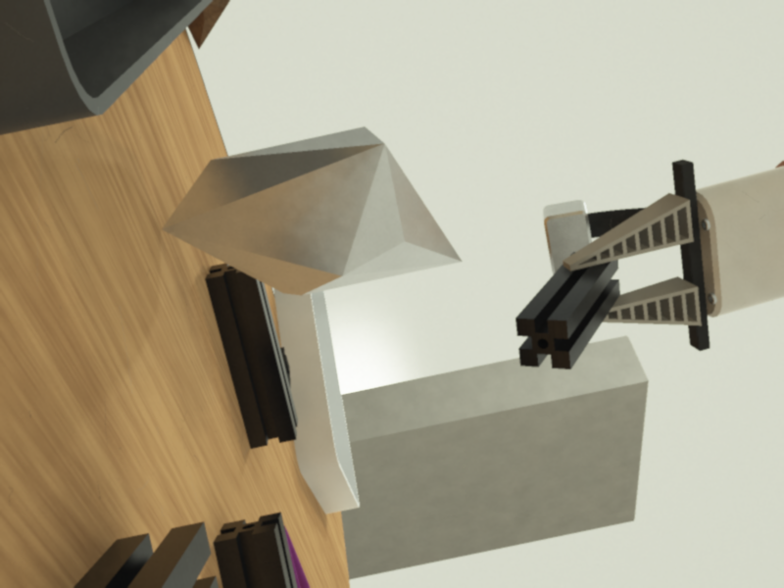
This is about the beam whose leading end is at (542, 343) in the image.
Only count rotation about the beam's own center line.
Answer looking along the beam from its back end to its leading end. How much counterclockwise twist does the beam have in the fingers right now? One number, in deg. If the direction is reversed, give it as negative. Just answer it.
3

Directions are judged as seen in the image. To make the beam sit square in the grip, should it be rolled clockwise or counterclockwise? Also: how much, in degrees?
3° counterclockwise

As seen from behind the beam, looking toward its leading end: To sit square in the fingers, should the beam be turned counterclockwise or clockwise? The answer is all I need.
Clockwise
